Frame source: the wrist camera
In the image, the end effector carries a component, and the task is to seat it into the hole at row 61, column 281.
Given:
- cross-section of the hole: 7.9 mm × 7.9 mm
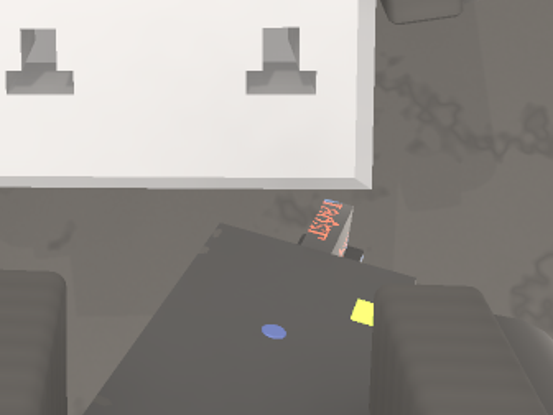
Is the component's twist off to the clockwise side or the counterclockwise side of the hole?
clockwise

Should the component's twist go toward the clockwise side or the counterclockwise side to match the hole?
counterclockwise

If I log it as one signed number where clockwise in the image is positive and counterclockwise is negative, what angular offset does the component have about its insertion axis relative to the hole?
8°

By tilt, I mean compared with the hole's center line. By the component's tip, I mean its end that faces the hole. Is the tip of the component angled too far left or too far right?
Too far right

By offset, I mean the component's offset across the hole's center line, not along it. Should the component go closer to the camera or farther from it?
Closer

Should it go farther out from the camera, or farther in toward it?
Farther in toward the camera, 18.9 mm.
